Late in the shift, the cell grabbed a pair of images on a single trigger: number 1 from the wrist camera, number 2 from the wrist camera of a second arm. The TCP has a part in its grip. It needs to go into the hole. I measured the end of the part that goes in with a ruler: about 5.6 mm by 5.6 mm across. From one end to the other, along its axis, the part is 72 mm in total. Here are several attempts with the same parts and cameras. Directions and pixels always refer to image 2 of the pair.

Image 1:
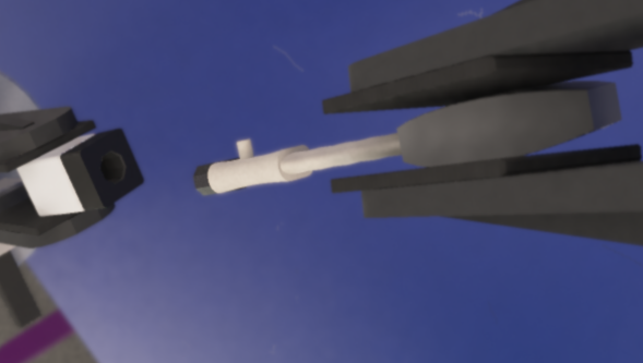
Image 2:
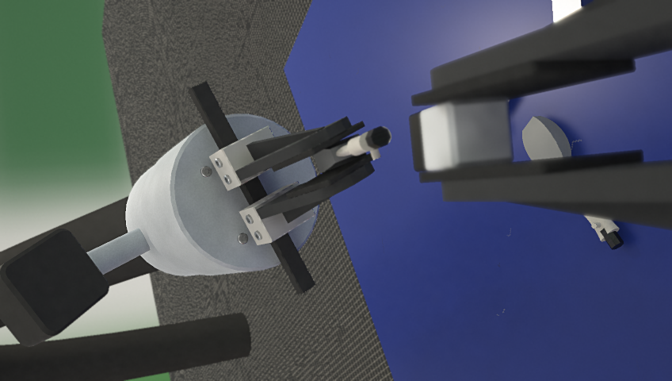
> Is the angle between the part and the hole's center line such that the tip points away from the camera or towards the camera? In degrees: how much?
0.3° towards
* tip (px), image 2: (380, 136)
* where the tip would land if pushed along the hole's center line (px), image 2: (415, 126)
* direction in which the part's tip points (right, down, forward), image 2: [0.19, -0.01, -0.98]

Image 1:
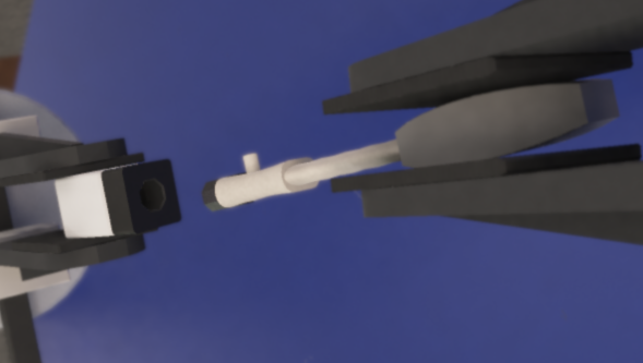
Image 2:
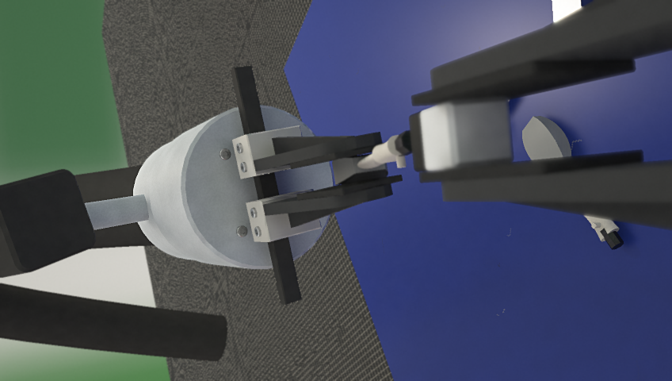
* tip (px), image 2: (411, 140)
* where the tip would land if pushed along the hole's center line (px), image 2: (435, 134)
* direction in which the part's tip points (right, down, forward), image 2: [0.19, -0.08, -0.98]

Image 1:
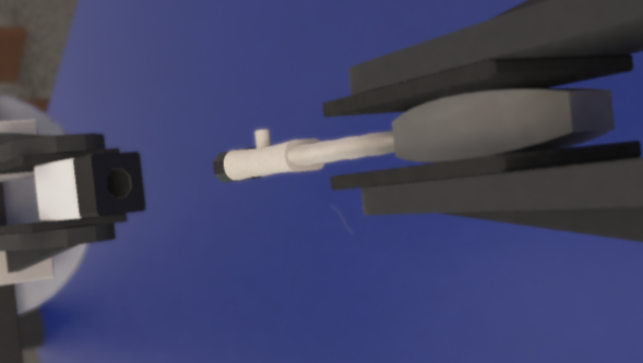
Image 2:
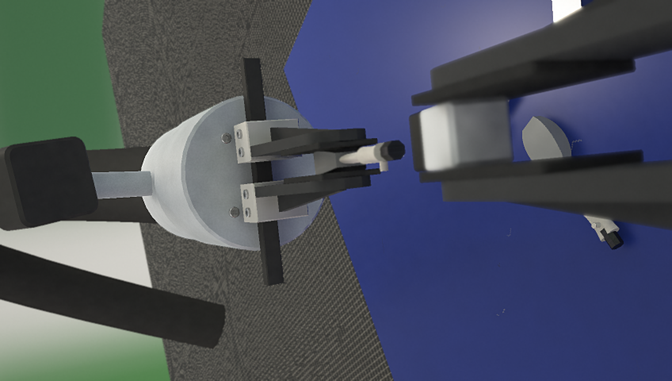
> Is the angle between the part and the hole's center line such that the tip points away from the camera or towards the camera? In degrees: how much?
4.0° away
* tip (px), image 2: (396, 149)
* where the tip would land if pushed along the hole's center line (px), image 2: (438, 141)
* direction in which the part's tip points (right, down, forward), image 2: [0.27, 0.00, -0.96]
